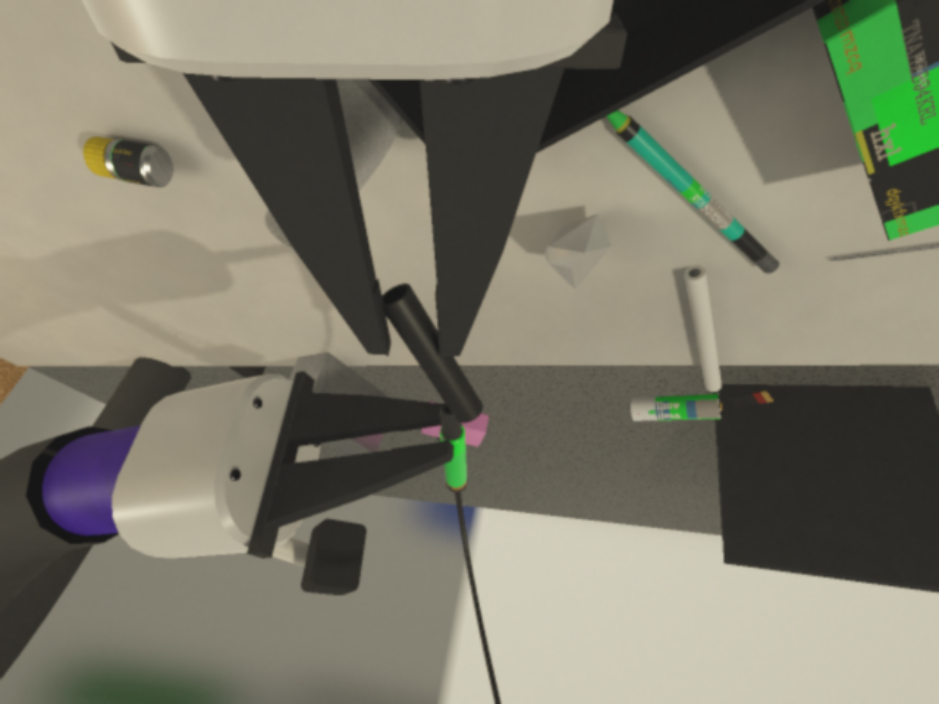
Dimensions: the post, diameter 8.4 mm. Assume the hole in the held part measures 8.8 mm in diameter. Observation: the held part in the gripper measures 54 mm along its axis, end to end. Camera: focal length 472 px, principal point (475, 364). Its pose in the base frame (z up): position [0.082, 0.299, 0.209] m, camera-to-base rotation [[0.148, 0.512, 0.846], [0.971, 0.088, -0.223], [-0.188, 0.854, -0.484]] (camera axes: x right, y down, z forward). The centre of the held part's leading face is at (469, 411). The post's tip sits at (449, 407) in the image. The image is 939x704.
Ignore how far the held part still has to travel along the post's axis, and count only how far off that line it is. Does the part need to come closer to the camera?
No.
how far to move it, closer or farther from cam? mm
farther, 5.2 mm
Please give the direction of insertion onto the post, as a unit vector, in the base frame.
[0.99, -0.14, 0.08]
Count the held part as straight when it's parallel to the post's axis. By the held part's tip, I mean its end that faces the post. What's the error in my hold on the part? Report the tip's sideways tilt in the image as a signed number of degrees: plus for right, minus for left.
23°
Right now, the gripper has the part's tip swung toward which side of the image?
Right
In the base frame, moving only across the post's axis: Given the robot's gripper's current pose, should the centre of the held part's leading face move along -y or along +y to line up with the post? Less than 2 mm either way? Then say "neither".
-y
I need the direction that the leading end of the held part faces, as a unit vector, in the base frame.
[0.92, 0.32, 0.24]
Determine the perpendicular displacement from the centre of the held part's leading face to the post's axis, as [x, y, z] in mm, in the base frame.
[-0.9, -8.3, -3.2]
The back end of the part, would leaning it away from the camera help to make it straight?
No
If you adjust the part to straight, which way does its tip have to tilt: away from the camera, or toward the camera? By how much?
Away from the camera, 18 degrees
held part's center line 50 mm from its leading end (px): (401, 305)
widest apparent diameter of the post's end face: 17 px
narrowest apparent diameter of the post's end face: 15 px
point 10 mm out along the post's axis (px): (448, 394)
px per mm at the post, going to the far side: 2.3
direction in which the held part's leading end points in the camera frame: [0.41, 0.70, 0.59]
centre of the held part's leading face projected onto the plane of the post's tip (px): (469, 418)
